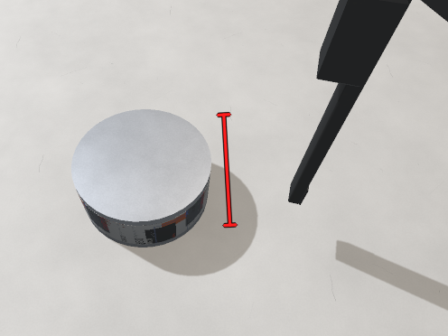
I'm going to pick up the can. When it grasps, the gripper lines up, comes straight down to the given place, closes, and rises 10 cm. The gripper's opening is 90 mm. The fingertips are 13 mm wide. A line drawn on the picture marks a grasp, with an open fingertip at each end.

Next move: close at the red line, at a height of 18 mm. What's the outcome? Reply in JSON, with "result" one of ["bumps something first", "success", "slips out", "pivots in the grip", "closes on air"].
{"result": "closes on air"}
